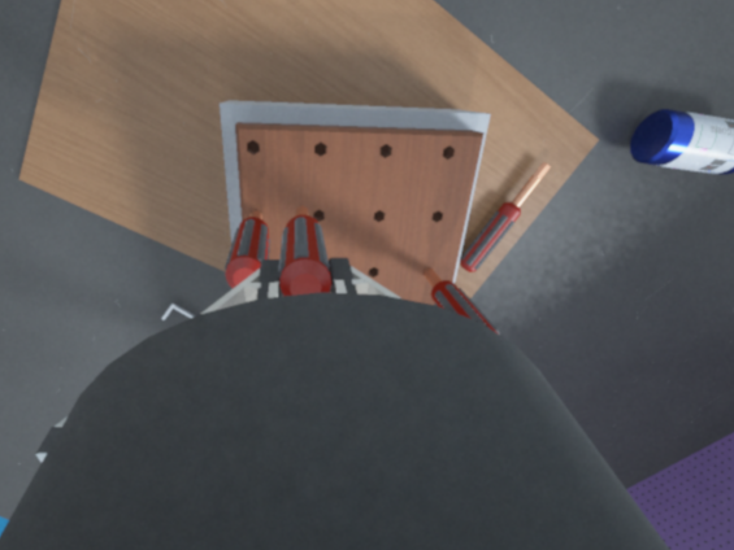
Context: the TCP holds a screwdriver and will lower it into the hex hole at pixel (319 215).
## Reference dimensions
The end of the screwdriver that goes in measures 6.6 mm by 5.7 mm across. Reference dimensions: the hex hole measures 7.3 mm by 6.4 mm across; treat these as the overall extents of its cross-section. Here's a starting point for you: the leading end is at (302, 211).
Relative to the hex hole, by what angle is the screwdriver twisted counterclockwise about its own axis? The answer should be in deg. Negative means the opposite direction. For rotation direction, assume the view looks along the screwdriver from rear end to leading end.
2
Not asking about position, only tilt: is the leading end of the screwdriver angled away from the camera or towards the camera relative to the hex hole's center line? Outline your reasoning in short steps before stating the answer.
Leading end at (302, 211)
50 mm back along its center line: (303, 244)
If it were straight, that would be at (308, 249)
The difference has a component of 5.9 px towards the camera
At about 2.54 px/mm, that's 5.9 / 2.54 = 2.3 mm
Its rear end leans asin(2.3 / 50) = 3° that way, so its leading end points away from the camera
So: Away
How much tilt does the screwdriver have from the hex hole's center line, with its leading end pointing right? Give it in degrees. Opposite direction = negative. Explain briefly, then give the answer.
Leading end at (302, 211)
50 mm back along its center line: (303, 244)
If it were straight, that would be at (308, 249)
The difference has a component of 3.4 px left
At about 2.69 px/mm, that's 3.4 / 2.69 = 1.3 mm
Its rear end leans asin(1.3 / 50) = 1° that way, so its leading end points right
So: 1
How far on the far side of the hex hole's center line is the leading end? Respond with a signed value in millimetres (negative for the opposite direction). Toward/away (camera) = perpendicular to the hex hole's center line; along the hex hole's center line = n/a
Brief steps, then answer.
Leading end at (302, 211), hex hole at (319, 215)
Gap along the axis ≈ 26.6 mm
Pushed straight in, it lands at (299, 198)
Its miss has a component of 21.7 px towards the camera
Scale that way ≈ 1.81 px/mm
Offset = 21.7 / 1.81 = 12.0 mm
So: -12.0
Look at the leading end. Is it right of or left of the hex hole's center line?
Left
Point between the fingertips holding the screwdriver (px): (305, 269)
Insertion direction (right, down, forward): [-0.11, -0.48, 0.87]
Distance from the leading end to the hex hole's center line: 14.5 mm
